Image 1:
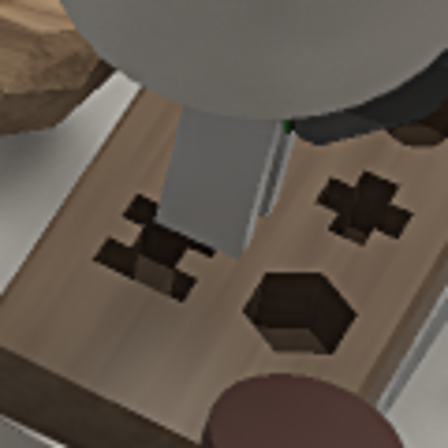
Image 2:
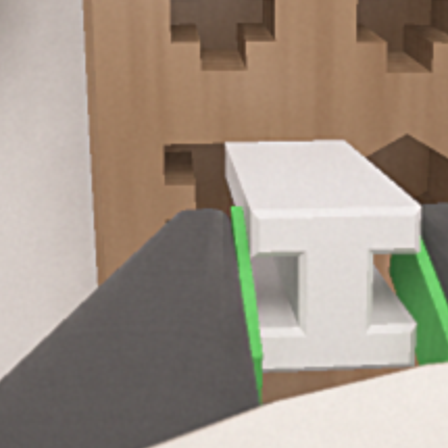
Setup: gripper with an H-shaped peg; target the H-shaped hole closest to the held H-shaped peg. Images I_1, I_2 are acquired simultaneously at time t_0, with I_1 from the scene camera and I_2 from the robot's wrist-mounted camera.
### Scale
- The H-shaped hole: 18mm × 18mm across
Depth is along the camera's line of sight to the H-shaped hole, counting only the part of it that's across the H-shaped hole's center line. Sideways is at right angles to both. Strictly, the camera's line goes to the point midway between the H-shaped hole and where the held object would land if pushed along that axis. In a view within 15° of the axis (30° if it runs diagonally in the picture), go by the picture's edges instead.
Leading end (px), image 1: x=215, y=214
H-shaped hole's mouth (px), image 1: x=159, y=247
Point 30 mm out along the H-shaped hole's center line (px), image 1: x=177, y=155
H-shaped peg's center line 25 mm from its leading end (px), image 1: x=238, y=125
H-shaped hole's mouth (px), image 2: x=225, y=201
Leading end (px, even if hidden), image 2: x=284, y=199
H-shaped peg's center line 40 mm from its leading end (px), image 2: x=329, y=279
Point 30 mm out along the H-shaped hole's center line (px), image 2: x=239, y=277
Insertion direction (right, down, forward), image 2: [0.00, -0.39, 0.92]
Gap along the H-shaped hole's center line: 11.8 mm
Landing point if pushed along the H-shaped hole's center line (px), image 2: x=275, y=174
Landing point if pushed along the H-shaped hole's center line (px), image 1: x=207, y=250

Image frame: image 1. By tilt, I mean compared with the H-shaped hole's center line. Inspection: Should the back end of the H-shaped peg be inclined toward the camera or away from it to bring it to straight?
The back end should be inclined 6° toward the camera.

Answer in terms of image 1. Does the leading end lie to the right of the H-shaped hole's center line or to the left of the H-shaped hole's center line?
Right

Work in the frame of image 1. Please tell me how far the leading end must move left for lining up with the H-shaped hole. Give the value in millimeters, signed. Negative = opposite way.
8.4

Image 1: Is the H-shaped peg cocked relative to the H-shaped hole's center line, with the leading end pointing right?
No

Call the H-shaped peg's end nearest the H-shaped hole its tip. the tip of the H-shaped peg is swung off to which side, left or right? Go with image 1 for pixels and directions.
left

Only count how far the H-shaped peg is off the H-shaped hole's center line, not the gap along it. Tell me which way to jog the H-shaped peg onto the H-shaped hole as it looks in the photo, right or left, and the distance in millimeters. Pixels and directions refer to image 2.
Left, 8.3 millimeters

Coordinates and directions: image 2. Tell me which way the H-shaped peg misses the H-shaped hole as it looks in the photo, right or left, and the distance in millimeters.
Right, 8.3 millimeters

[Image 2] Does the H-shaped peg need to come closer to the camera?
No.

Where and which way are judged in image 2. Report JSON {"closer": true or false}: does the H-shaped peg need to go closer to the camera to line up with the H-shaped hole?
{"closer": false}
